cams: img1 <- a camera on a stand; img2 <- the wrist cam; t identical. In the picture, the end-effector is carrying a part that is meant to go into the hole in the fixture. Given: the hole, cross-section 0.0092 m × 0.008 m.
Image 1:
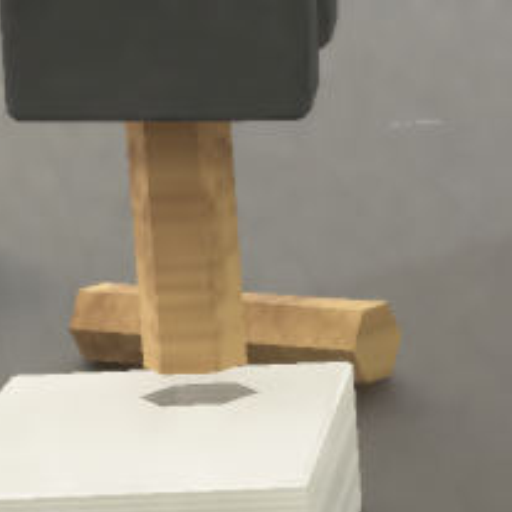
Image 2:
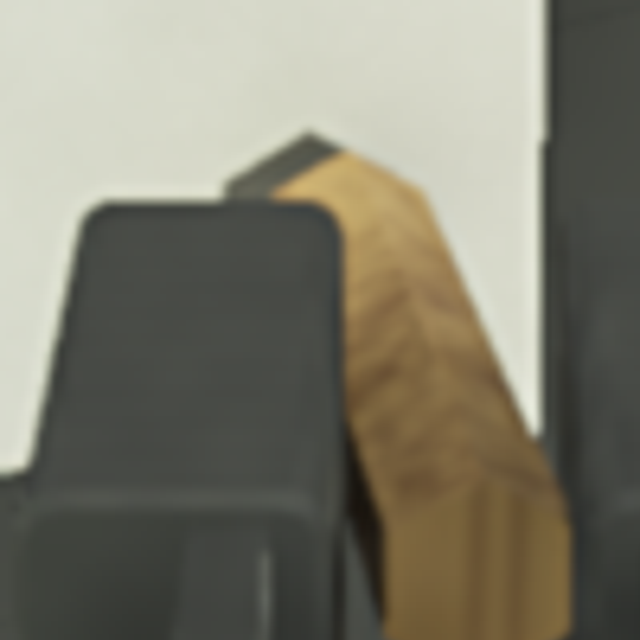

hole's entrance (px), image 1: (199, 394)
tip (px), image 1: (195, 365)
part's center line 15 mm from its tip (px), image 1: (181, 169)
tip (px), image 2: (348, 233)
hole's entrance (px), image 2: (309, 226)
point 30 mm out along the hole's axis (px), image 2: (410, 522)
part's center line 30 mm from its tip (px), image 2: (463, 536)
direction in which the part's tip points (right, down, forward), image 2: [-0.16, -0.15, 0.98]
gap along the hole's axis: 2 mm
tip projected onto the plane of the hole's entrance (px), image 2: (342, 217)
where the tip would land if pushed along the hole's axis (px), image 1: (197, 390)
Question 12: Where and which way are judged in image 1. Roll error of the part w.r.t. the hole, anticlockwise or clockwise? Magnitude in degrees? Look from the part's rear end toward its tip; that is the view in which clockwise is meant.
clockwise, 2°
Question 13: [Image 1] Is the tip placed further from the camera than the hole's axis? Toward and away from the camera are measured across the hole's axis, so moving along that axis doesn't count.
yes
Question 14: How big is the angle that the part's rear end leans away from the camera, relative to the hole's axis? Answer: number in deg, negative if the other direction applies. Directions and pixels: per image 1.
0
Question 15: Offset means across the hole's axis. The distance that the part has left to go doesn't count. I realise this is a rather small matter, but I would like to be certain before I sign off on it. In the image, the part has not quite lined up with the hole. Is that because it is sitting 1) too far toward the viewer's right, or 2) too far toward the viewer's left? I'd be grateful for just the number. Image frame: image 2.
1
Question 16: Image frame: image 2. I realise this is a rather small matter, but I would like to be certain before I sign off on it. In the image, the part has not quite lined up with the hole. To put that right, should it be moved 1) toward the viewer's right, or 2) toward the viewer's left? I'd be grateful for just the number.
2
